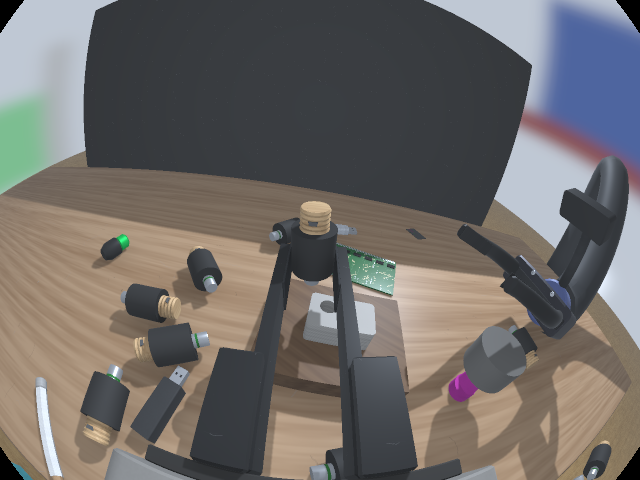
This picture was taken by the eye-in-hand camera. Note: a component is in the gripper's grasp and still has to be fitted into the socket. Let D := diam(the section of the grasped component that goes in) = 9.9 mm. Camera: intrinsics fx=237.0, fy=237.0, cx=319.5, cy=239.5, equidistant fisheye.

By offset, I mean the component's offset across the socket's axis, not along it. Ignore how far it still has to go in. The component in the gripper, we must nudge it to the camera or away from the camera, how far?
To the camera, 7 mm.

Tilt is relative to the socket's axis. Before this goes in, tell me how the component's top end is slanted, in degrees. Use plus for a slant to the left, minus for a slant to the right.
+6.9°

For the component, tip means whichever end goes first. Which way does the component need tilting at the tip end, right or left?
Left

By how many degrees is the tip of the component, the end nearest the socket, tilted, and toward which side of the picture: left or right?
6.9° to the right

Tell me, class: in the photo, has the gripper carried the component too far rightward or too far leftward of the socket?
It has carried it too far leftward.

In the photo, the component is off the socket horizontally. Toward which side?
The left side
